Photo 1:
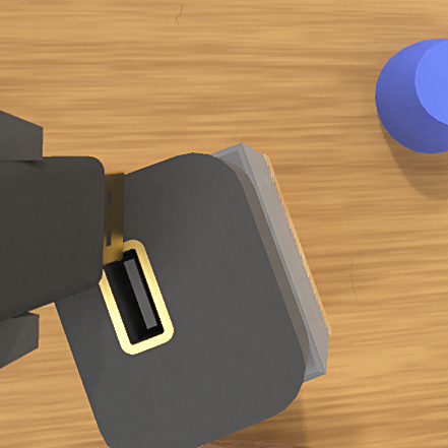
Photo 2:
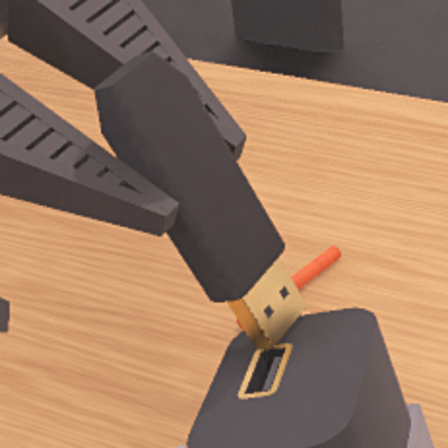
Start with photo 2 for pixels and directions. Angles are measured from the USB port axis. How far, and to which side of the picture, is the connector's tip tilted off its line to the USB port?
9° to the right
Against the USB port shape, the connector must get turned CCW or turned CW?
CCW
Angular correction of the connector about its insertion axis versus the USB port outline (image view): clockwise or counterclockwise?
counterclockwise
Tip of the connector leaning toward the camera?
Yes
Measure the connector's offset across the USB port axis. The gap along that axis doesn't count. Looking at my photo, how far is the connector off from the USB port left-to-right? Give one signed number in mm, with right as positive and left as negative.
+5.6 mm
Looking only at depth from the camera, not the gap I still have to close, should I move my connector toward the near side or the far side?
Toward the near side.
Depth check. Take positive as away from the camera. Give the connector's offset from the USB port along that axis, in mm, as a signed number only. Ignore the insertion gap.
+10.1
